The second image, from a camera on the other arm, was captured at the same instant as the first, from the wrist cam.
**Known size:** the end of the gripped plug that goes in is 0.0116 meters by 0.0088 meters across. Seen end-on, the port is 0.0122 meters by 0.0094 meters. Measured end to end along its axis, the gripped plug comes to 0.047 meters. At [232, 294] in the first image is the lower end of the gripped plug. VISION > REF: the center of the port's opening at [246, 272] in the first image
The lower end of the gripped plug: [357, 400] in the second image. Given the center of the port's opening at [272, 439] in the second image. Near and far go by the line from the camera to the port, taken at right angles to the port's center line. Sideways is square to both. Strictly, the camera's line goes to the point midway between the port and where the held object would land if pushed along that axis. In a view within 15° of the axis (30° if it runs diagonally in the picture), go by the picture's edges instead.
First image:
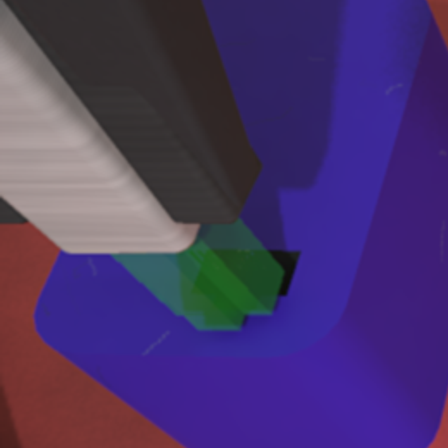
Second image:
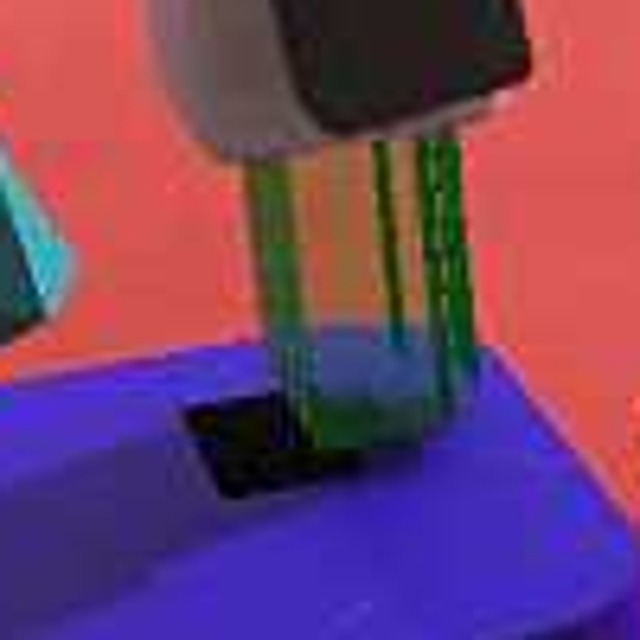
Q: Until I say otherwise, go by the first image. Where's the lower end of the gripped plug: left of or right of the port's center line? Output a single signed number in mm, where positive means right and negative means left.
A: -3.1

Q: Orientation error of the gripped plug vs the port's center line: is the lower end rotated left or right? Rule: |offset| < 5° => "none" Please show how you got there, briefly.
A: Lower end at [232, 294]
30 mm back along its center line: [32, 86]
If it were straight, that would be at [35, 85]
The difference has a component of 3.1 px left
At about 11.62 px/mm, that's 3.1 / 11.62 = 0.3 mm
Its back end leans asin(0.3 / 30) = 1° that way, so its lower end points right
So: none

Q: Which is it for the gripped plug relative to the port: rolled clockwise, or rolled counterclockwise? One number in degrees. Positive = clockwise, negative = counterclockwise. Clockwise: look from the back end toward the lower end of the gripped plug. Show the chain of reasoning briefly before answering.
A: Across its lower end, its midline runs from [223, 323] to [241, 265]
Matched to the port, that would run from [222, 323] to [242, 265]
So it's rolled about 2° counterclockwise
So: -2

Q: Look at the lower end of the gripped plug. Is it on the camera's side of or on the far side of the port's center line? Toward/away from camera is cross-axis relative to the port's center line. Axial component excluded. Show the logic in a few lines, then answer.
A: The first image: lower end at [232, 294], port at [246, 272]
The second image: lower end at [357, 400], port at [272, 439]
Let g be the gap along the axis, d the offset away from the first image's camera, and s the offset to the right in the first image
s ≈ -3.1 mm
In the first image it looks -1.2 mm out along the axis: 0.76 g + 0.65 d + 0.01 s = -1.2
In the second image it looks 1.4 mm out along the axis: 0.92 g - 0.32 d + 0.22 s = 1.4
Solving: g = 1.2 mm, d = -3.2 mm
So: Camera's side

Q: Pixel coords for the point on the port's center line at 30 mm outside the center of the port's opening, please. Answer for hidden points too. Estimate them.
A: [60, 62]

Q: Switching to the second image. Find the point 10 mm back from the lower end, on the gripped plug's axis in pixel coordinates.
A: [337, 205]

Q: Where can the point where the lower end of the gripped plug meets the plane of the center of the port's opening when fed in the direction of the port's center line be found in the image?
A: [360, 422]

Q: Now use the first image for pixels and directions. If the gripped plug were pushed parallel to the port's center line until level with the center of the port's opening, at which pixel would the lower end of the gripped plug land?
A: [238, 300]

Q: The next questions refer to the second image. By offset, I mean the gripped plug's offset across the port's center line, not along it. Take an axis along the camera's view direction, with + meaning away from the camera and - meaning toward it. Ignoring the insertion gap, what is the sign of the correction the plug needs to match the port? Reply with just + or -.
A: -

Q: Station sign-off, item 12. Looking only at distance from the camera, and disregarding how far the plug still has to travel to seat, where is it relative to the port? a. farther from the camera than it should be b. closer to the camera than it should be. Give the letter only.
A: a
